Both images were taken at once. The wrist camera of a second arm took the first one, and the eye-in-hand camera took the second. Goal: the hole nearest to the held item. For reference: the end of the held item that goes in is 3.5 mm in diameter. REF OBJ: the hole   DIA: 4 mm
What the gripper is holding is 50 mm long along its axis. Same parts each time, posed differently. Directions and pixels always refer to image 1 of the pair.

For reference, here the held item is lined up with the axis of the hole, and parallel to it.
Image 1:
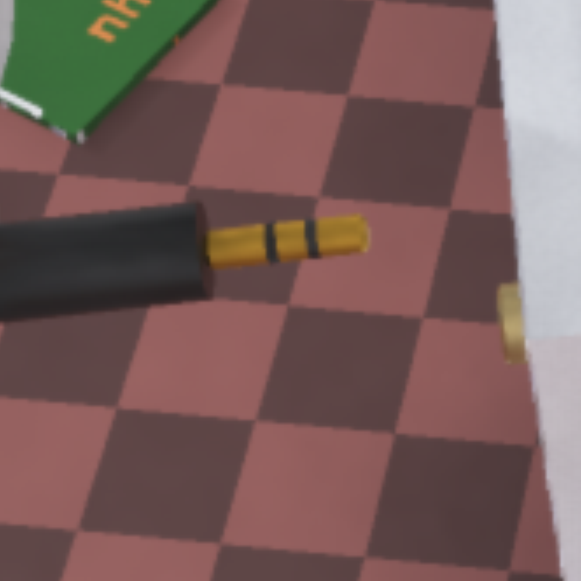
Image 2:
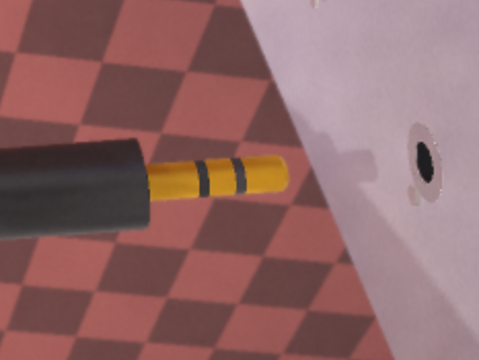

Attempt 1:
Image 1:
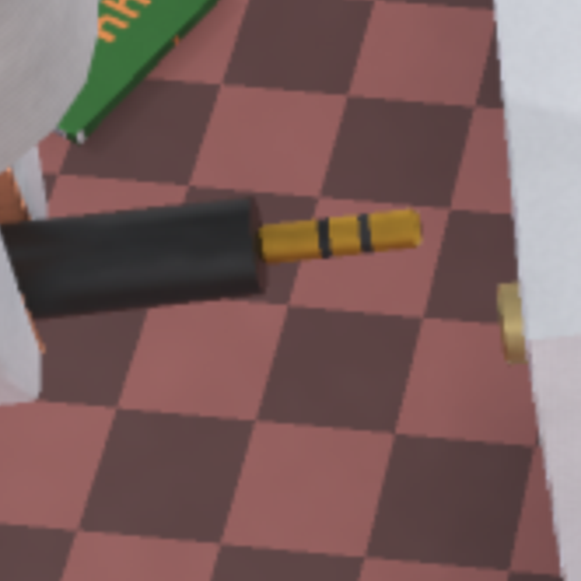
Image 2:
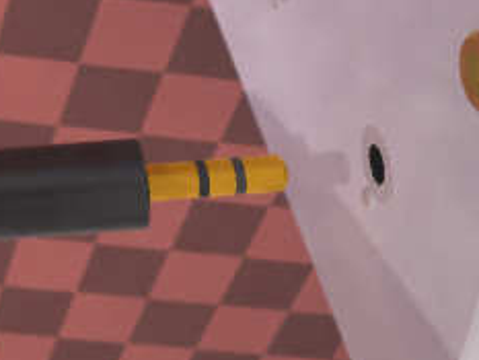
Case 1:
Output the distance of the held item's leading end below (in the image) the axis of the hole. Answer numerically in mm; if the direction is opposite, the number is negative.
0

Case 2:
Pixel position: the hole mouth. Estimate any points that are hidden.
[522, 215]

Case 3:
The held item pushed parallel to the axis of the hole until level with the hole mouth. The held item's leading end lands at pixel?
[522, 216]

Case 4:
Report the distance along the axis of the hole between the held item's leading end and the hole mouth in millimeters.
9 mm

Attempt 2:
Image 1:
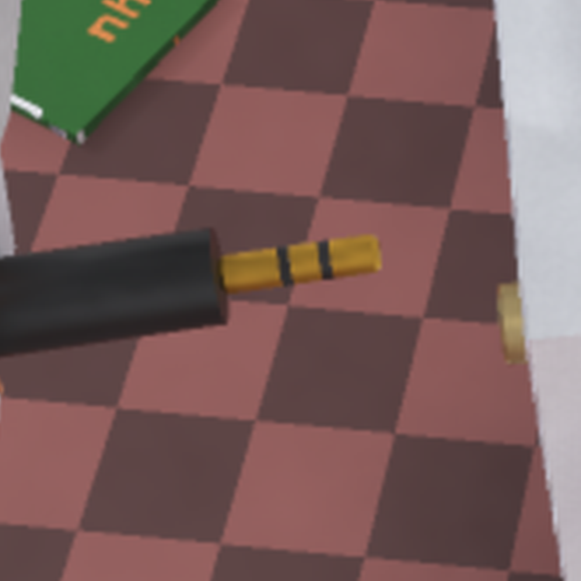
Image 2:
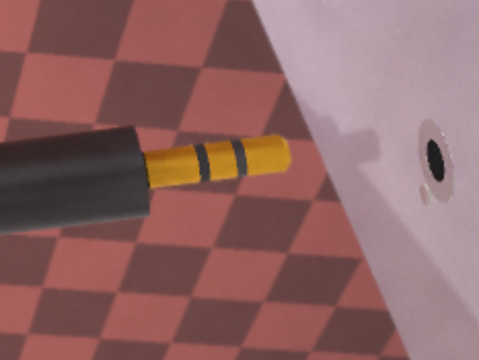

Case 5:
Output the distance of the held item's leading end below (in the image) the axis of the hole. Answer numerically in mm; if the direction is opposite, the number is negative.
2

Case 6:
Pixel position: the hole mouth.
[522, 215]

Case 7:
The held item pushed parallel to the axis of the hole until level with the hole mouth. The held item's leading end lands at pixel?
[525, 236]

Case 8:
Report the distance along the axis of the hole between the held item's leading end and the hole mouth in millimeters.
13 mm

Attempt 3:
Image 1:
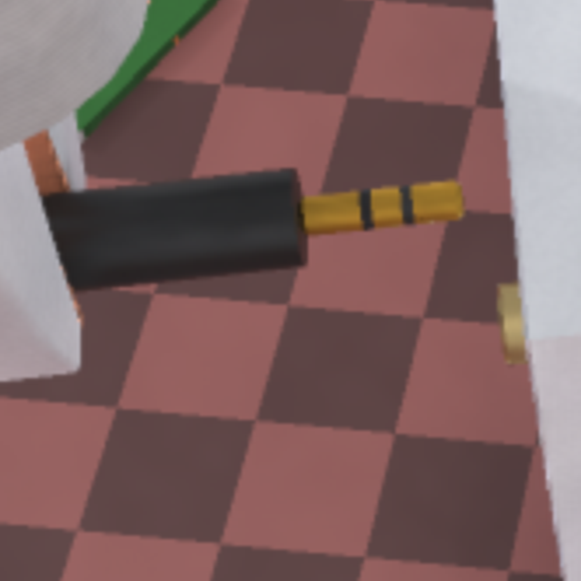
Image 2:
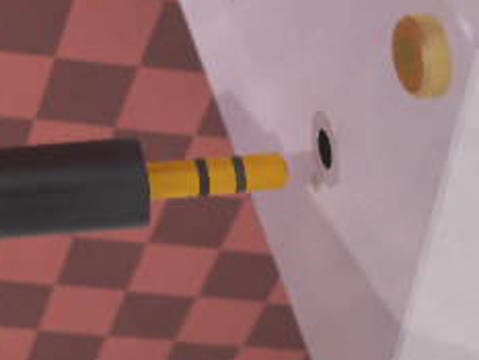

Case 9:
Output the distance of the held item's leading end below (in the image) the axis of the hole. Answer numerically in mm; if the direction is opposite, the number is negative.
-2

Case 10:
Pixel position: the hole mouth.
[522, 215]

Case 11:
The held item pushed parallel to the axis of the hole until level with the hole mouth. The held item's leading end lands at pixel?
[519, 193]

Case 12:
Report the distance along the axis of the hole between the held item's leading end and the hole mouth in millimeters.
5 mm

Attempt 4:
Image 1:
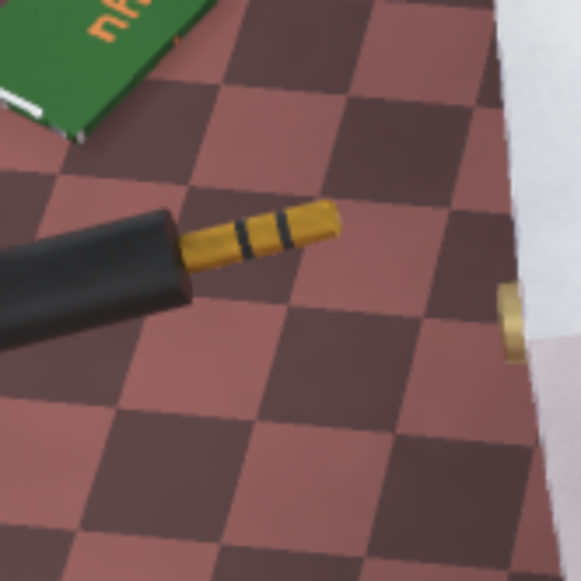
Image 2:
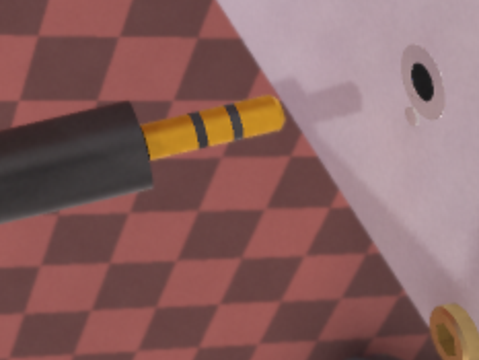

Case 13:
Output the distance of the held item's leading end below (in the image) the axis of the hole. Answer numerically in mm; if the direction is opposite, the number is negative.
-2

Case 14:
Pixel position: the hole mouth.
[522, 215]

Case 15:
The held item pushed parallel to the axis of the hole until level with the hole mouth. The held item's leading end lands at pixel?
[520, 196]

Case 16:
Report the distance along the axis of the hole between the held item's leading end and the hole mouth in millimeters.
16 mm
